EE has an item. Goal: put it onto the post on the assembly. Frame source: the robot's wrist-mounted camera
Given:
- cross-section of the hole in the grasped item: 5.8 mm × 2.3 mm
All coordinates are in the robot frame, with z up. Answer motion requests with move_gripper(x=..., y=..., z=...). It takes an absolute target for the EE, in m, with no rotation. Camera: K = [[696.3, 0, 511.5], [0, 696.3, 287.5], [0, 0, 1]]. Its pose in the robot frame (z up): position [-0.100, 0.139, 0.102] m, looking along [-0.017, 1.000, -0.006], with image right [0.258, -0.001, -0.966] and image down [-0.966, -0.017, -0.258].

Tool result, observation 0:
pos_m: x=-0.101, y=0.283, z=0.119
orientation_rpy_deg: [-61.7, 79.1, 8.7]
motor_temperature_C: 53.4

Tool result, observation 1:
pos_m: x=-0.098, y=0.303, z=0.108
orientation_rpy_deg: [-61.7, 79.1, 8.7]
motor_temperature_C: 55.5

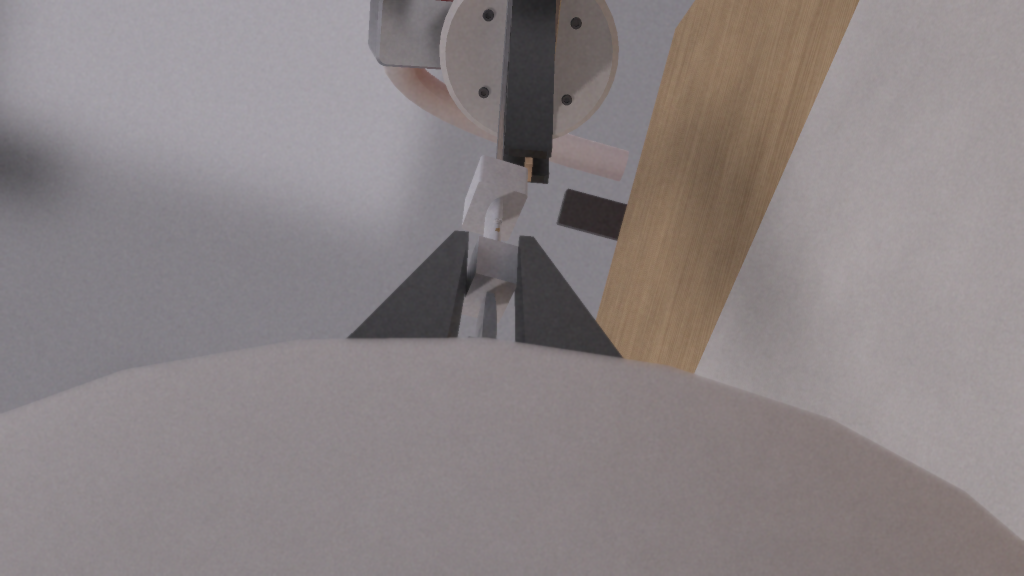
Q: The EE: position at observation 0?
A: x=-0.101, y=0.283, z=0.119

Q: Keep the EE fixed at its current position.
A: move_gripper(x=-0.098, y=0.303, z=0.108)
